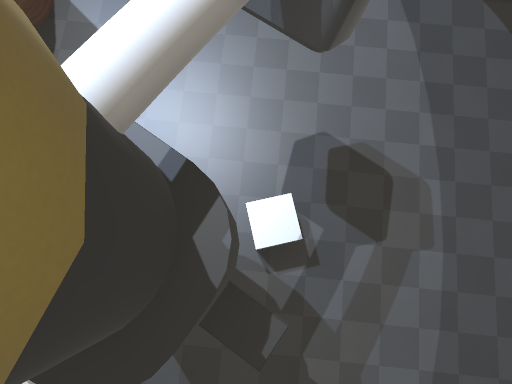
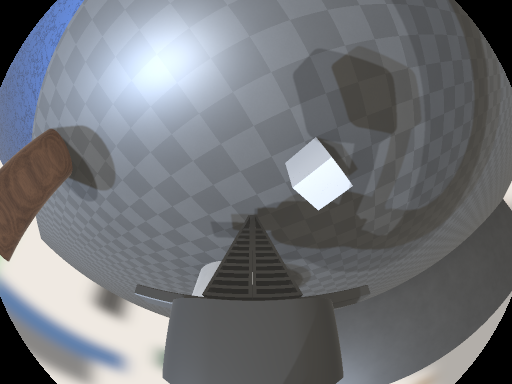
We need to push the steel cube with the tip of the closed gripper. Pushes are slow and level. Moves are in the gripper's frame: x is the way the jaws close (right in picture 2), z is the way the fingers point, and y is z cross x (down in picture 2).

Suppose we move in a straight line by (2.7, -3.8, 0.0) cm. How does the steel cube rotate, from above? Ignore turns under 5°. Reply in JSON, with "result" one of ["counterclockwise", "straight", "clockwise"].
{"result": "clockwise"}

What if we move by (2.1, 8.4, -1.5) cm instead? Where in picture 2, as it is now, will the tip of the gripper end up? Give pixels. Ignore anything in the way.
(272, 283)

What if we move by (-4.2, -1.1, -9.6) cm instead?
(150, 367)

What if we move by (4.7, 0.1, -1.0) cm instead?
(321, 229)
